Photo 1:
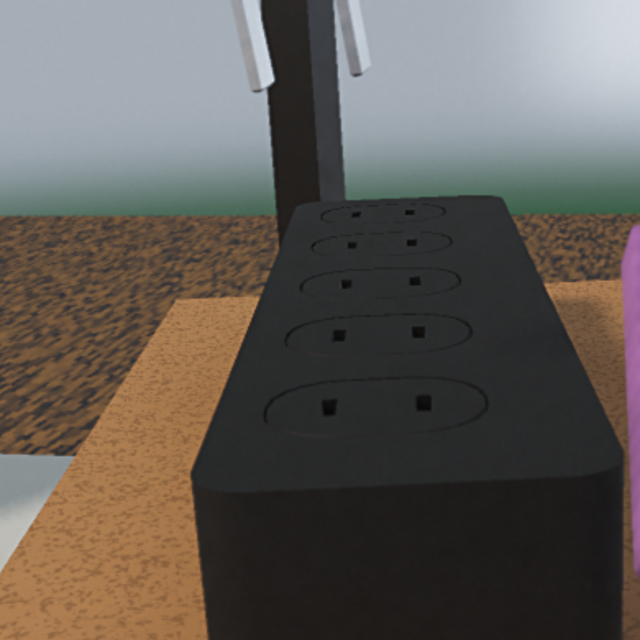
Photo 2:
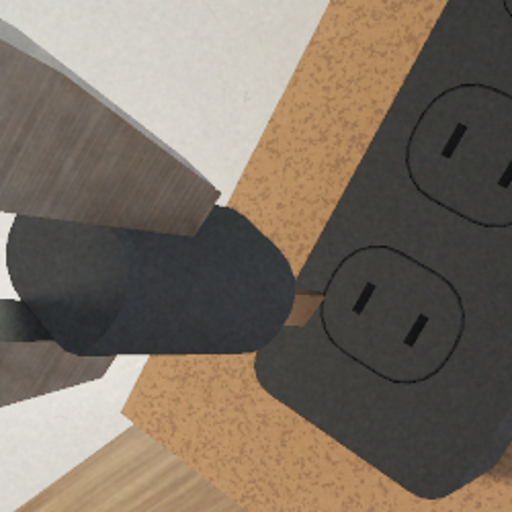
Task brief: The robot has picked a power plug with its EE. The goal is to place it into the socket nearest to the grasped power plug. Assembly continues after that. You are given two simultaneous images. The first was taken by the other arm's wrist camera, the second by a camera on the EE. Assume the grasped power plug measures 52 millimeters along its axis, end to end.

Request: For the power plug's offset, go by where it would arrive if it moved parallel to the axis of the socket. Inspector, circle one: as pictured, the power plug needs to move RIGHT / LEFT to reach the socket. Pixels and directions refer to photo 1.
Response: Right
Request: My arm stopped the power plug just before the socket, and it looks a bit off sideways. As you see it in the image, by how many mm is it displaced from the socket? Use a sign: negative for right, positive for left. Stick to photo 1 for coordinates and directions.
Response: +5.7 mm
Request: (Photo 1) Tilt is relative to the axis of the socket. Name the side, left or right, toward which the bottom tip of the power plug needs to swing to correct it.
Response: left
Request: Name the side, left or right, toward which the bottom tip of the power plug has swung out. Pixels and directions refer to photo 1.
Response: right
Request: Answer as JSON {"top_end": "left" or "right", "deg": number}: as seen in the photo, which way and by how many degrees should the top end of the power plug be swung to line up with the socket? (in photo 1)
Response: {"top_end": "right", "deg": 8}
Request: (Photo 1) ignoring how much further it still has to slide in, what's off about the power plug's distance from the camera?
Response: it's too far
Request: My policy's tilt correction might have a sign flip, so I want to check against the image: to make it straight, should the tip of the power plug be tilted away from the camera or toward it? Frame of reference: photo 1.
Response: The tip should be tilted toward the camera.
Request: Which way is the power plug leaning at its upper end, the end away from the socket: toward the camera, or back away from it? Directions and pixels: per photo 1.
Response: Toward the camera
